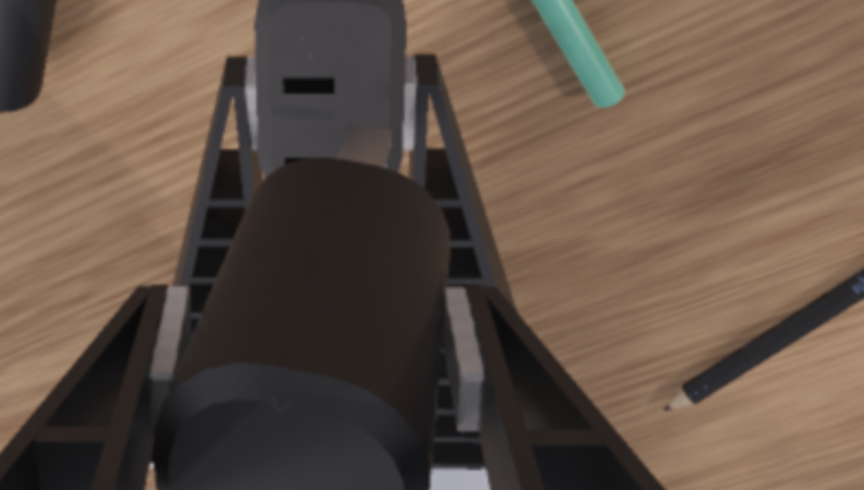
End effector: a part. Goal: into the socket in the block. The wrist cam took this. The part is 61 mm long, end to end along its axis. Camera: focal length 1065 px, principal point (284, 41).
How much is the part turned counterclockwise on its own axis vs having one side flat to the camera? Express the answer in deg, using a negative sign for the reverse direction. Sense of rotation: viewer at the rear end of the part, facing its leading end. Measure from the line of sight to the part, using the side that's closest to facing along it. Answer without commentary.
5
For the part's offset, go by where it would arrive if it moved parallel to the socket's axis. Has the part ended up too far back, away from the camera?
Yes
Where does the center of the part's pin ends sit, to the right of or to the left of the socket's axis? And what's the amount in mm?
8 mm right
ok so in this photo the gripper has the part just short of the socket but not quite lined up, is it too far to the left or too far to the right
too far to the right
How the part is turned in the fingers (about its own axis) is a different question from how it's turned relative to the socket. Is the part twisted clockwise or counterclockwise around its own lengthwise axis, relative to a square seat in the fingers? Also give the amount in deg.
6° clockwise
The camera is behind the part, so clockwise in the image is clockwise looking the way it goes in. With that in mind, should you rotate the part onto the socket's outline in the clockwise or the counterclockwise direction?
Rotate it in the counterclockwise direction.
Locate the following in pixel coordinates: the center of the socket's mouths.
(308, 126)
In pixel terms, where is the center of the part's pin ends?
(363, 170)
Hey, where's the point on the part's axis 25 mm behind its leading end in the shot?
(339, 269)
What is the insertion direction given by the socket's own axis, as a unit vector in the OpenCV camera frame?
[0.05, -0.37, 0.93]
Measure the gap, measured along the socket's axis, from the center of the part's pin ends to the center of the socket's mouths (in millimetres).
4
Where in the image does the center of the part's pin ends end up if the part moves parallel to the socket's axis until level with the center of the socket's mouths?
(363, 155)
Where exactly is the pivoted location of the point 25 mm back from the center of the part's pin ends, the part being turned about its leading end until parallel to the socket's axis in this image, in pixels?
(367, 270)
